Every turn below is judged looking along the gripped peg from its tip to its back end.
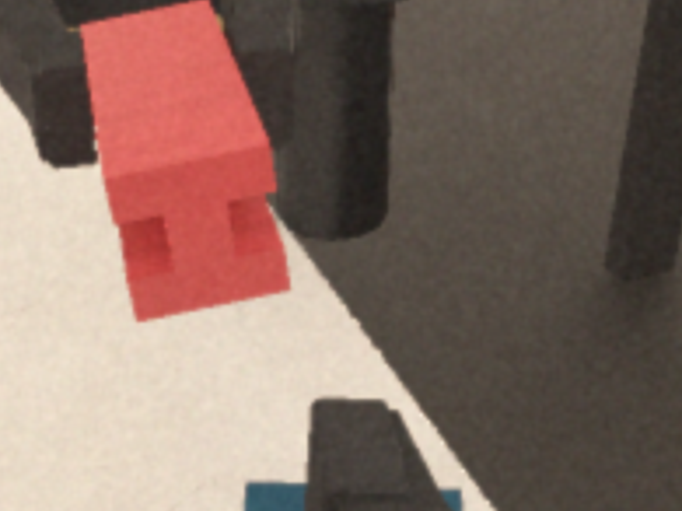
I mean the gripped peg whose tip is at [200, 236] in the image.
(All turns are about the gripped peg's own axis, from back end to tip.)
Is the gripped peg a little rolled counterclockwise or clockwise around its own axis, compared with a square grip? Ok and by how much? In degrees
counterclockwise, 7°
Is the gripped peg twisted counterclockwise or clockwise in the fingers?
counterclockwise
